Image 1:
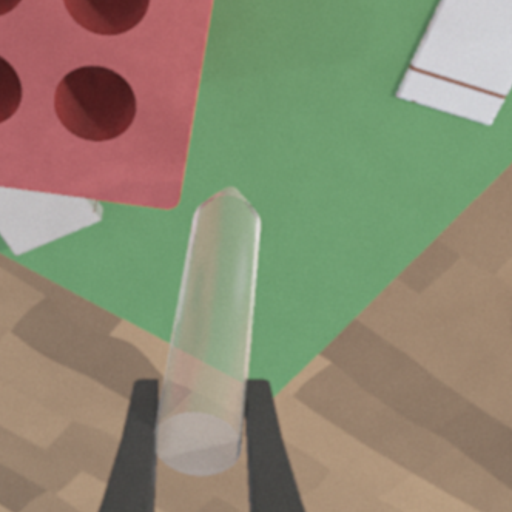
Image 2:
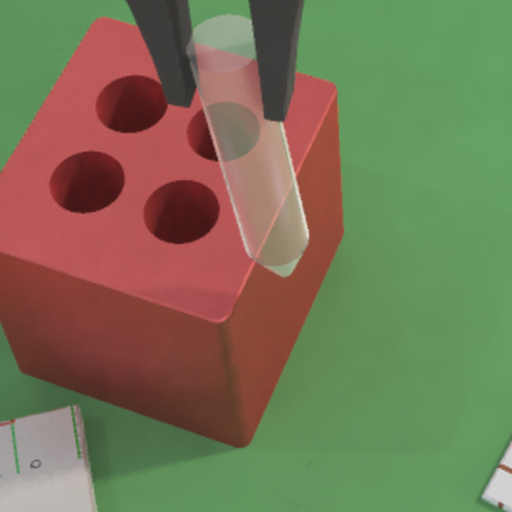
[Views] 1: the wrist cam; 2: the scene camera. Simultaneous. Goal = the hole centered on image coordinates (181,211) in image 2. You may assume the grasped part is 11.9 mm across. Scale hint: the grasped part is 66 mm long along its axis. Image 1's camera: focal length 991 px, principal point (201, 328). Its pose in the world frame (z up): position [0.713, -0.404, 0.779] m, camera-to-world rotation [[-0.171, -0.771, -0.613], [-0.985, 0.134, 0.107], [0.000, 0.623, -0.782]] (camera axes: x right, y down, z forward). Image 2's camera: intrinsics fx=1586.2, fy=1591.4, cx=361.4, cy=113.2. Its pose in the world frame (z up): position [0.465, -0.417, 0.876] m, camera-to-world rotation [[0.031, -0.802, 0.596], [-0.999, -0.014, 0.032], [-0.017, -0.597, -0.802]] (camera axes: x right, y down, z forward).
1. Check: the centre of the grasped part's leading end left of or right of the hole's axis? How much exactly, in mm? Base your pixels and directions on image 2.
Right, 17.9 mm
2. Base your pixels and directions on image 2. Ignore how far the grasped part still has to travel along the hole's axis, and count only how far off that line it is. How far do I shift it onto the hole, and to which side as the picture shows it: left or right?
17.9 mm to the left
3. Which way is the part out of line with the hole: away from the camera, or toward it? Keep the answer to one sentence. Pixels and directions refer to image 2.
It is out of line toward the camera.
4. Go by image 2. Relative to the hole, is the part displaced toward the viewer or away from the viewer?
Toward the viewer
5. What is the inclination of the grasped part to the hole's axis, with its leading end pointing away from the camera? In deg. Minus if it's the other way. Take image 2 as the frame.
-2
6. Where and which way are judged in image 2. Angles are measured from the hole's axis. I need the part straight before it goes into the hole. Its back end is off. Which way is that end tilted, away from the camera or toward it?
Away from the camera.
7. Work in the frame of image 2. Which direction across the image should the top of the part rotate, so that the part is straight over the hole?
Right
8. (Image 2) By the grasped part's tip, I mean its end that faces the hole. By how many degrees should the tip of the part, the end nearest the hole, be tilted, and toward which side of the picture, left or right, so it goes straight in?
5° to the left
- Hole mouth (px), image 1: (95, 104)
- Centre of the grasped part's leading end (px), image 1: (230, 193)
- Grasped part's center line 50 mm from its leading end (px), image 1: (207, 368)
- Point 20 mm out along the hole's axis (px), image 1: (85, 157)
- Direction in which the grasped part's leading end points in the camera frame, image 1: [0.09, -0.62, 0.78]
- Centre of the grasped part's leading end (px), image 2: (284, 270)
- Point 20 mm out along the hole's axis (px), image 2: (170, 153)
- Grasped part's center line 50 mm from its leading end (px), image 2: (240, 106)
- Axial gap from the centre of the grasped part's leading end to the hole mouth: 8.2 mm
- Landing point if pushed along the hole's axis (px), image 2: (287, 292)
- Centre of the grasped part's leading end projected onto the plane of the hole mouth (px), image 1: (229, 171)
